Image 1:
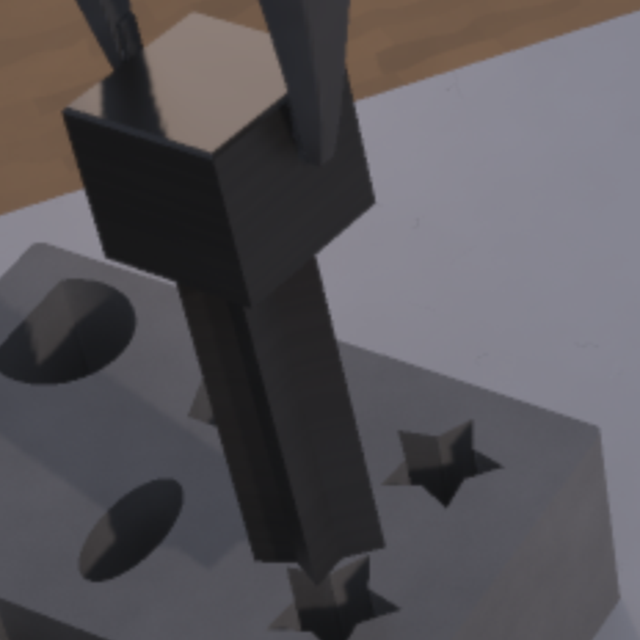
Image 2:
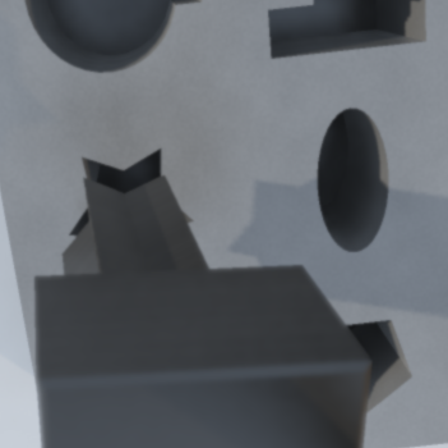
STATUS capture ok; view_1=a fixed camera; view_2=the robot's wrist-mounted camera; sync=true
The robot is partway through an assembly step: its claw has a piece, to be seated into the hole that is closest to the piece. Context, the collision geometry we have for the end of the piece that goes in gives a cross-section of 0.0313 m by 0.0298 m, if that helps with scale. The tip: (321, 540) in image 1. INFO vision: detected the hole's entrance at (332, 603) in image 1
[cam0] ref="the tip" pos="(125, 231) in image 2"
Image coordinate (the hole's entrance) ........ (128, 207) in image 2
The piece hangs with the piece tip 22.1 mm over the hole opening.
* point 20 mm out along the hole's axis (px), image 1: (318, 548)
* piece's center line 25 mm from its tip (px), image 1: (300, 459)
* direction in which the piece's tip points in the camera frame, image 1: [0.11, 0.73, 0.67]
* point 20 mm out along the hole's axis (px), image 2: (127, 225)
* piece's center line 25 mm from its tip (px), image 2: (135, 264)
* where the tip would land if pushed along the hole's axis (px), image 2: (127, 211)
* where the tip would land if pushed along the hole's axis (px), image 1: (335, 601)
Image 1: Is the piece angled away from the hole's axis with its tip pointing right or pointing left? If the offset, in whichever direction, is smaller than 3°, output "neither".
neither
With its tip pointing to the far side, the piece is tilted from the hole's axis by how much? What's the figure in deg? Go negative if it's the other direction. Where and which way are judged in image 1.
-7
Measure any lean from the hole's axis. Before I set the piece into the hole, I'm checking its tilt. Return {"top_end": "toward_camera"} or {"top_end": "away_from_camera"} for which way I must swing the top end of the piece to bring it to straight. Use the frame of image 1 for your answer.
{"top_end": "toward_camera"}
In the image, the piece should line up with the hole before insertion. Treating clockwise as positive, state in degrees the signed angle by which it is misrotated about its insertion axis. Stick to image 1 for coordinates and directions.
+6°
